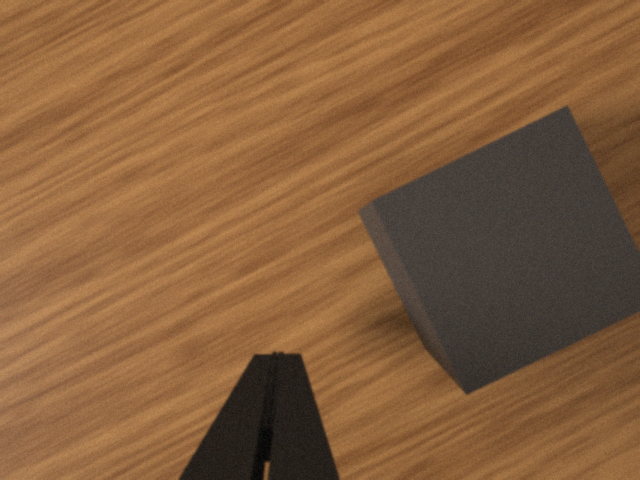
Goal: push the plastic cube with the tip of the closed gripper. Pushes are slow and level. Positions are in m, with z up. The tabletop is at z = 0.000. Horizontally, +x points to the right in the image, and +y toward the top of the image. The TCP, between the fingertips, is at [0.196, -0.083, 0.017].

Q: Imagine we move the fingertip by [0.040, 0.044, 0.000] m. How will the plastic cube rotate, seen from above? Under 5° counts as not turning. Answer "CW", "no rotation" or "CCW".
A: CW
